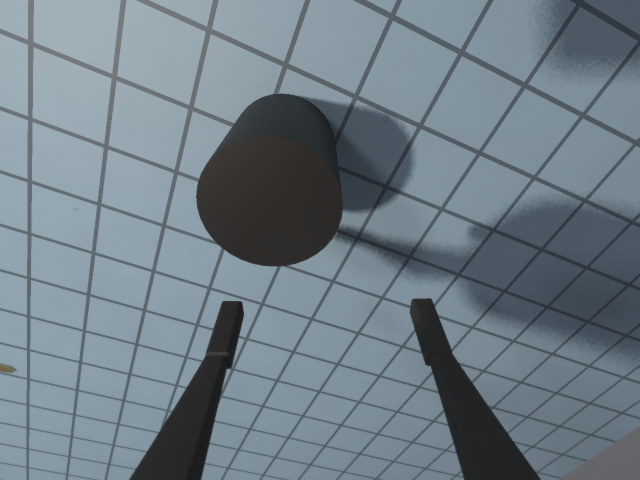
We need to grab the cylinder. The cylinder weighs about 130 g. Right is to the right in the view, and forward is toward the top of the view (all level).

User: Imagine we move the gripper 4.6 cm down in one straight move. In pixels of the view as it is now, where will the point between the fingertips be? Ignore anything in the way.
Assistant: (324, 242)

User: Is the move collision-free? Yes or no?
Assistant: Yes
